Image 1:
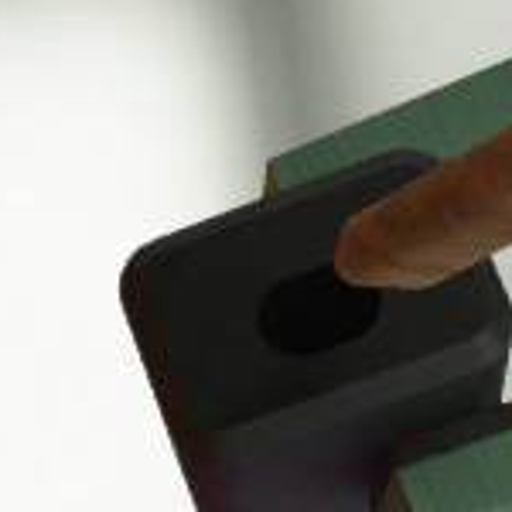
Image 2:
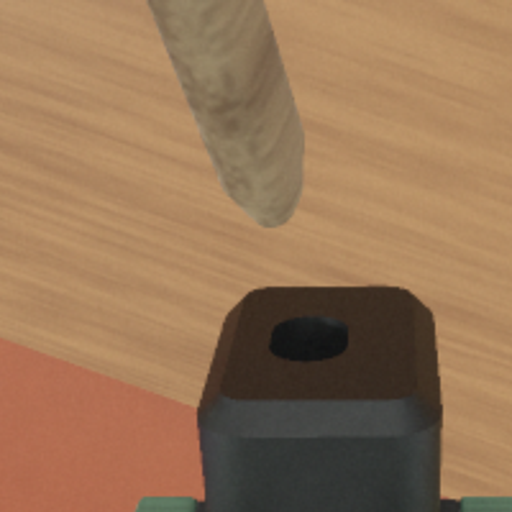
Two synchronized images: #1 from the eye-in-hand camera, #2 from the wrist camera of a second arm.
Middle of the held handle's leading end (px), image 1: (365, 265)
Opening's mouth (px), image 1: (319, 309)
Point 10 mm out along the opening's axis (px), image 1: (315, 267)
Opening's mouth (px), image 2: (309, 338)
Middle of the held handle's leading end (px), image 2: (278, 203)
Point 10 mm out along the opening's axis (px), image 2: (304, 210)
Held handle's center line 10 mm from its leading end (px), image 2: (236, 82)
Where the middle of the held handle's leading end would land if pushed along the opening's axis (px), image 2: (286, 353)
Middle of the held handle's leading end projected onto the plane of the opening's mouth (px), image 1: (367, 313)

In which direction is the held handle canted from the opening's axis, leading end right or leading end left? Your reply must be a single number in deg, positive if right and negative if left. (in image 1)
-28

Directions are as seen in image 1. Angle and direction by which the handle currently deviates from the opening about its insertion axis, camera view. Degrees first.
19° clockwise

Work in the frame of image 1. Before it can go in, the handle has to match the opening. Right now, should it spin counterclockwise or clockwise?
counterclockwise

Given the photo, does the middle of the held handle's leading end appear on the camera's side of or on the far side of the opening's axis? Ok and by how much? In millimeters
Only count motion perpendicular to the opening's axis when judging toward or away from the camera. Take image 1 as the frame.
Camera's side, 0.5 mm

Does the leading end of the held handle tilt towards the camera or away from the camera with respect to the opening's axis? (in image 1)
Away

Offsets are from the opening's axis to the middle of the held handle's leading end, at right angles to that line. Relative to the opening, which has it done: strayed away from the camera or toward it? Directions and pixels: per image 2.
toward
